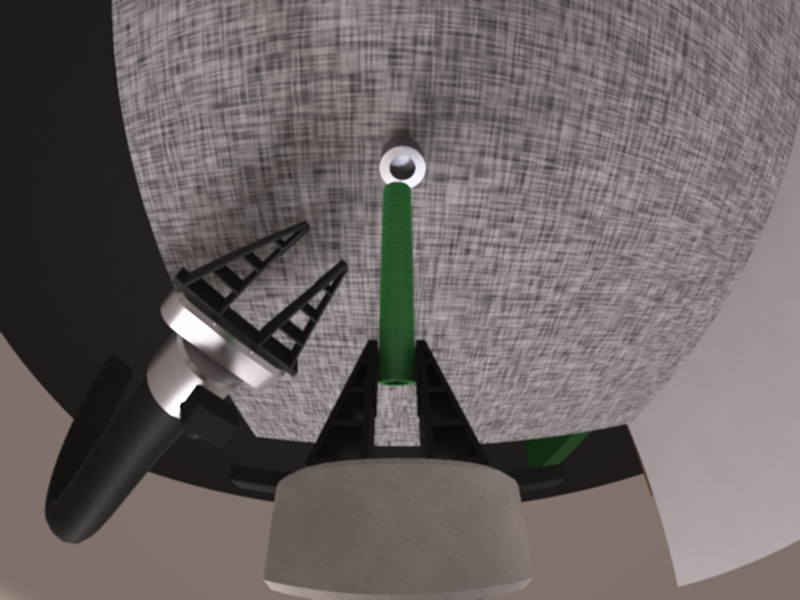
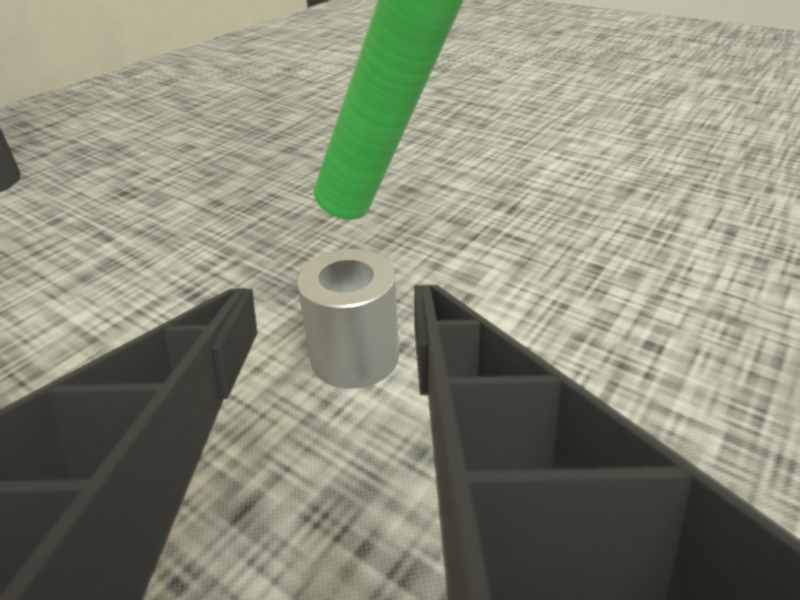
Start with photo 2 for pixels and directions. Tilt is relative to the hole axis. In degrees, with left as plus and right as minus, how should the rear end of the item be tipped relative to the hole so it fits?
+19.5°

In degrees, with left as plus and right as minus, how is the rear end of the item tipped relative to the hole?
-19.5°

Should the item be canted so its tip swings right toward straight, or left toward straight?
Right

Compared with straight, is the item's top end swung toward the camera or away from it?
The top end is swung toward the camera.

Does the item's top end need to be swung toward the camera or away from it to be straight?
The top end needs to be swung away from the camera.

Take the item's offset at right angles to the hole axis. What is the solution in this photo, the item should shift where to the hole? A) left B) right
A

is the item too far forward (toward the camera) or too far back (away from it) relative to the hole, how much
too far forward, 5.8 mm

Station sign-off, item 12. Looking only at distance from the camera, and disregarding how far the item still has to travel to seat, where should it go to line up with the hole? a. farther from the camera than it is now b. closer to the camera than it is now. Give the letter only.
a

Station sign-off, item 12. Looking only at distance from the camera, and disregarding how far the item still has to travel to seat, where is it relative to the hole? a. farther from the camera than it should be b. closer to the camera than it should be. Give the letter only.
b
